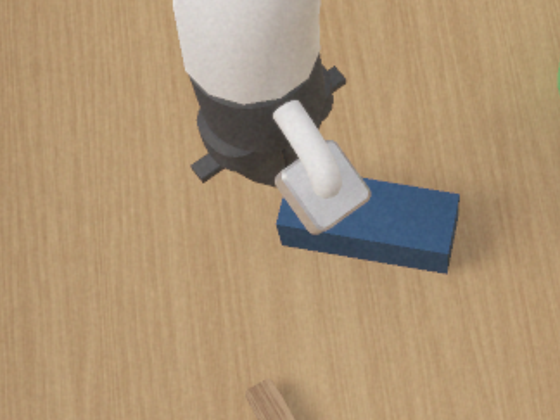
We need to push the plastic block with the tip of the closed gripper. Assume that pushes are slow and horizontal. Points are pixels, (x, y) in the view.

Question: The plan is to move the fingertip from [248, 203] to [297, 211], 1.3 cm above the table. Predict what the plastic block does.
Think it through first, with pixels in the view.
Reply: In the view, it goes mostly right.
The center of mass is at [369, 220].
The push's line passes through the center of mass.
Pushing right, through the center of mass, slides it with almost no turn.
Answer: It slides along with almost no turn.
